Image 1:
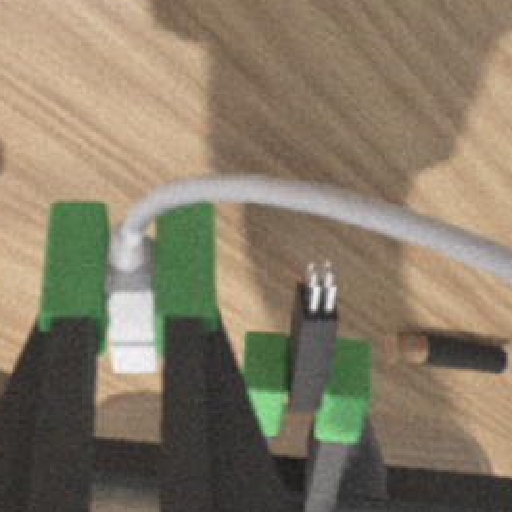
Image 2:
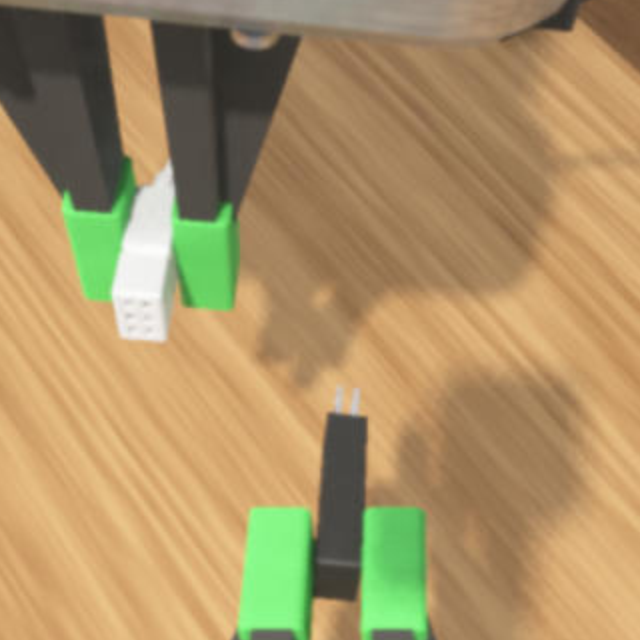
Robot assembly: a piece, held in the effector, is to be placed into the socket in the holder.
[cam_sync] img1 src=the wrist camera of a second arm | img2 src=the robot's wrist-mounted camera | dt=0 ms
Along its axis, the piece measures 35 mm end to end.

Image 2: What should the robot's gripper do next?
Swing the piece's rear end 7° away from the viewer, pivoting on its tip. Turn it 3° anticlockwise, as seen from its rear end. Move the piece 31 mm to the left and 11 mm toward the viewer. Then slide it straight in.
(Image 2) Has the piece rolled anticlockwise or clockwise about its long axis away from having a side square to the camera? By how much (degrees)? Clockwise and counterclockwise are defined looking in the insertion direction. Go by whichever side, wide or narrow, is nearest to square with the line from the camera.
Clockwise, 4°
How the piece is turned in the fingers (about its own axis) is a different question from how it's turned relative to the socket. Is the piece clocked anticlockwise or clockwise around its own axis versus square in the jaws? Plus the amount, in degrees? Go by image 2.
Clockwise, 9°
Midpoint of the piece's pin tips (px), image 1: [322, 272]
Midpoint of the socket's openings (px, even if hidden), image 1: [136, 345]
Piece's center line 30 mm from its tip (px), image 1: [304, 377]
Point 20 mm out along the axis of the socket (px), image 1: [141, 404]
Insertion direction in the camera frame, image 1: [0.00, -0.61, -0.79]
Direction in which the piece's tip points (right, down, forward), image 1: [0.01, -0.70, -0.71]
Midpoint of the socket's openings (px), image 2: [140, 318]
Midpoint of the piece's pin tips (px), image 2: [346, 401]
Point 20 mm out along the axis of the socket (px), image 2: [117, 430]
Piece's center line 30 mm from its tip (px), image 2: [338, 553]
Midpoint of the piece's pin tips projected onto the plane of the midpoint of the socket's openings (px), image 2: [346, 398]
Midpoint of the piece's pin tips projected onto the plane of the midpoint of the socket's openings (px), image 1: [322, 271]
